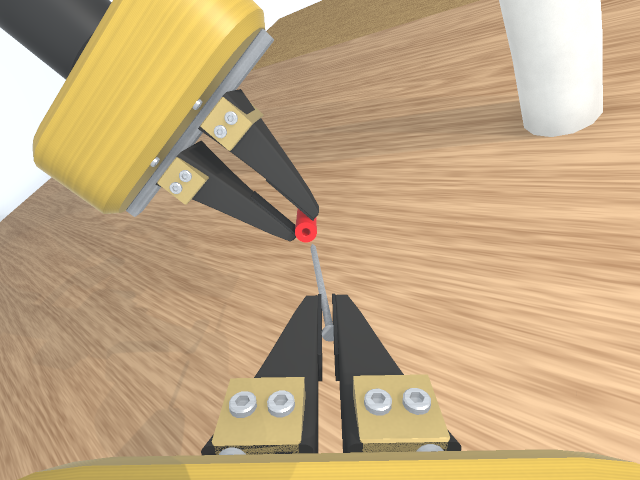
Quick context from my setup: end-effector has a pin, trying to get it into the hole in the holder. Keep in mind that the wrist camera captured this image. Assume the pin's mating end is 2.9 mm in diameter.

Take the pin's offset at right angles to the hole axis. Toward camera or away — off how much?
2.1 mm away from the camera.
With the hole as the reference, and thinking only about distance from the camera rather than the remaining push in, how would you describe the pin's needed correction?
Closer to the camera
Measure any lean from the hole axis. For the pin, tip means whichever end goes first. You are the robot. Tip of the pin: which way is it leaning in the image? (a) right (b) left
b
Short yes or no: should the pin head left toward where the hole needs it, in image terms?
Yes
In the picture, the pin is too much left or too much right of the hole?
Too much right
